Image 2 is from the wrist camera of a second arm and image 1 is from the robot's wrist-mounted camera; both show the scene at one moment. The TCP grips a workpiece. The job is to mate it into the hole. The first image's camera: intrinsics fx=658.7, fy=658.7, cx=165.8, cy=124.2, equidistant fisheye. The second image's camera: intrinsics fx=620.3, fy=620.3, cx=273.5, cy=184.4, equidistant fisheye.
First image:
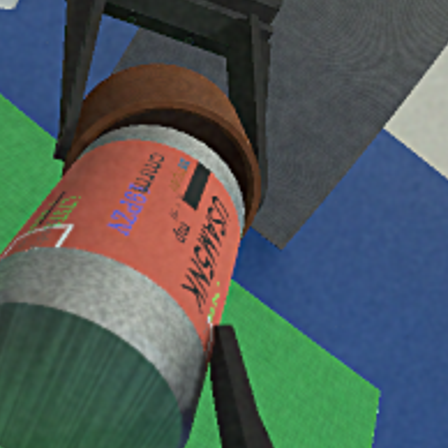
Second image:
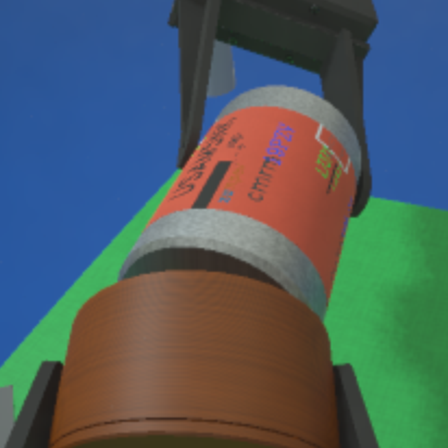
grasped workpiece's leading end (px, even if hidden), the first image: [155, 206]
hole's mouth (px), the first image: [161, 195]
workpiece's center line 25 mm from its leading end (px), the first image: [136, 243]
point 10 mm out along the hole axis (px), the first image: [163, 208]
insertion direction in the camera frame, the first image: [-0.07, -0.38, 0.92]
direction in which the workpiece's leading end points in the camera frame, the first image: [0.22, -0.37, 0.90]
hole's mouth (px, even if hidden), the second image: [200, 353]
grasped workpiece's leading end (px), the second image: [212, 323]
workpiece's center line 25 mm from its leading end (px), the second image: [235, 268]
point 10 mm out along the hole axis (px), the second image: [201, 324]
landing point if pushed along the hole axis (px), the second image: [210, 353]
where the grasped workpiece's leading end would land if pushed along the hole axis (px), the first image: [153, 192]
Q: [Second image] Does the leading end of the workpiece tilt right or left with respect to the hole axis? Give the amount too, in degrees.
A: 16 degrees left
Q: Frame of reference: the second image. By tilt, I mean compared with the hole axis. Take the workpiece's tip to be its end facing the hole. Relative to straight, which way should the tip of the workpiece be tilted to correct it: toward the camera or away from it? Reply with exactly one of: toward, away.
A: away
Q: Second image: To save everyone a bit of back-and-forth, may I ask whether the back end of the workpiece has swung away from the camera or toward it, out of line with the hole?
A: Away
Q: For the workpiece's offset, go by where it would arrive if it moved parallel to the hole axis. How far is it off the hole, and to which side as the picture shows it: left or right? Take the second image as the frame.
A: 3.1 mm to the right
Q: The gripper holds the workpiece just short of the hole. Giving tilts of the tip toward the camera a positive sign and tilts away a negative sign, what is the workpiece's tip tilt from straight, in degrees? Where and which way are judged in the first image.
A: -2°
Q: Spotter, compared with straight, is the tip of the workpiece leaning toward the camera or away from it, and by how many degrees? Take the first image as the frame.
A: Away from the camera, 2°
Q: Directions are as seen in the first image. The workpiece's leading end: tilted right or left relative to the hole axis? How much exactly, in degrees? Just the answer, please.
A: 17 degrees right
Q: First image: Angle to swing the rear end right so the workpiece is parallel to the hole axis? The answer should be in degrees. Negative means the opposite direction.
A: 17
